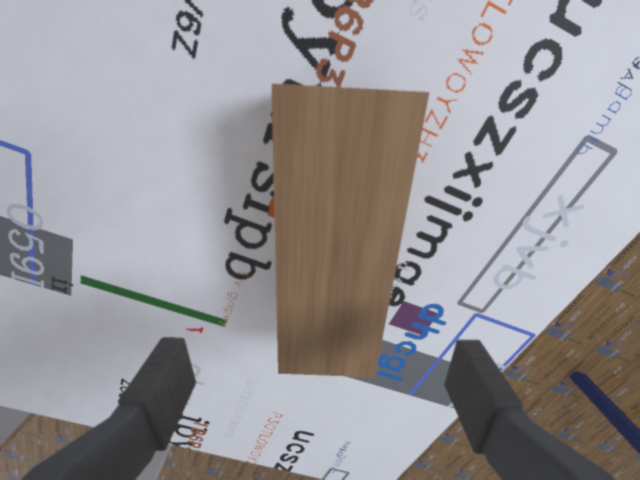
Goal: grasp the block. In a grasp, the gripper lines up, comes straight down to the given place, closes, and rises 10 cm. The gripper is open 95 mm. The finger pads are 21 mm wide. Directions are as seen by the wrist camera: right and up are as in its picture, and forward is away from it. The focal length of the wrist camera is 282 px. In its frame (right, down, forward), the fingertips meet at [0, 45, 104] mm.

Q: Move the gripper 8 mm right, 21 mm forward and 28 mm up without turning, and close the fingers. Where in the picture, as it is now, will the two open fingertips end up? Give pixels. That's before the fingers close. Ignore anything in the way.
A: [231, 278] and [445, 279]

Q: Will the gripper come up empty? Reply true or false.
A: true
